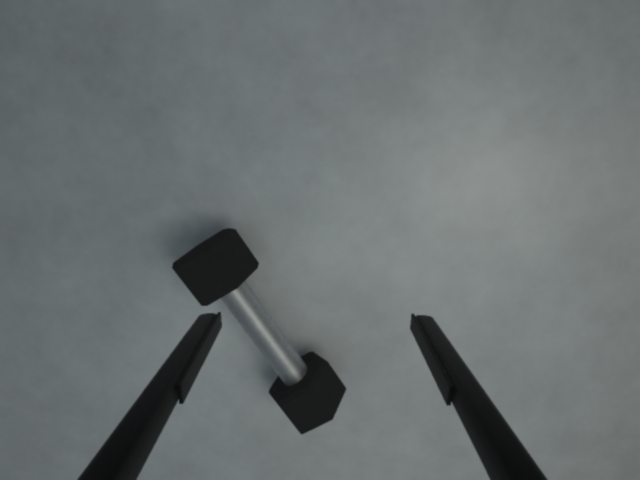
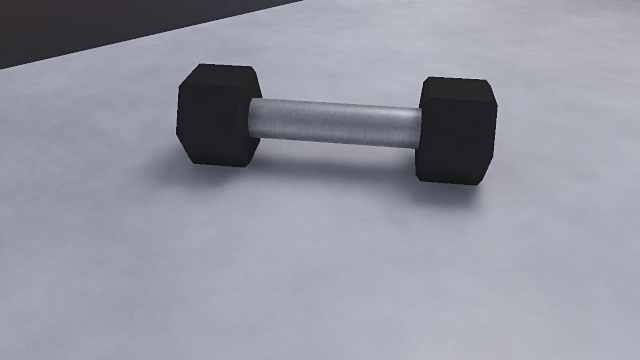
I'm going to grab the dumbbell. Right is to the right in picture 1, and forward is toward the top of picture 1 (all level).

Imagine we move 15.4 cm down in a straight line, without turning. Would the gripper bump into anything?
No.
